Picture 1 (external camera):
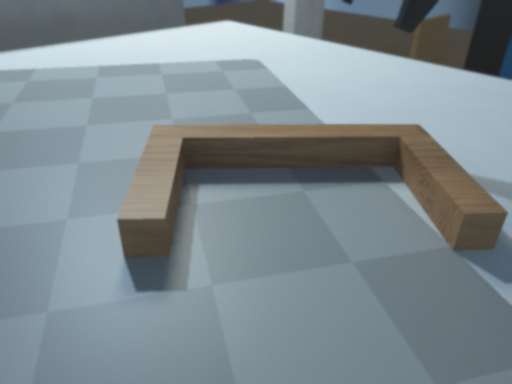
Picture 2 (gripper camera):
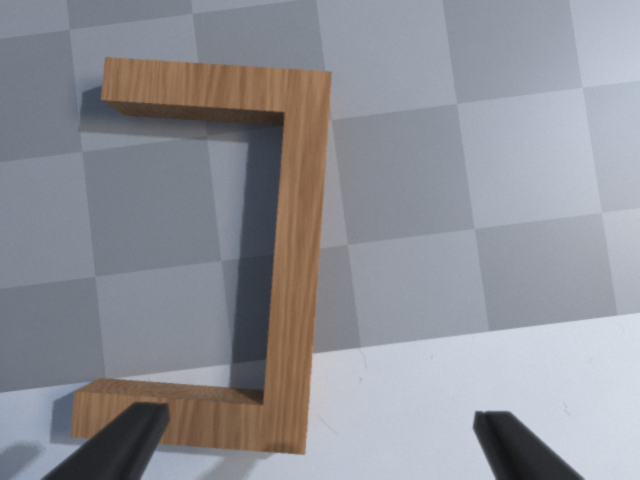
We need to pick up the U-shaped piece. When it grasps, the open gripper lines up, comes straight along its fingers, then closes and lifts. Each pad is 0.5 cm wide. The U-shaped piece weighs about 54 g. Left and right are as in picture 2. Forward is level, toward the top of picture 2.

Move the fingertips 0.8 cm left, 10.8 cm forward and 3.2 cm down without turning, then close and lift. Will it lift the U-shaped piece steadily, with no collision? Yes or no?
No

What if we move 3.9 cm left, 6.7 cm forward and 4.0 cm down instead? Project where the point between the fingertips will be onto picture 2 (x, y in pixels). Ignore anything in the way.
(210, 175)

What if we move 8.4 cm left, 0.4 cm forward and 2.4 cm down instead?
(44, 371)

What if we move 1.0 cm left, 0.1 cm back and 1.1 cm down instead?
(285, 400)

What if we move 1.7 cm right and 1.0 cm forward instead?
(389, 373)
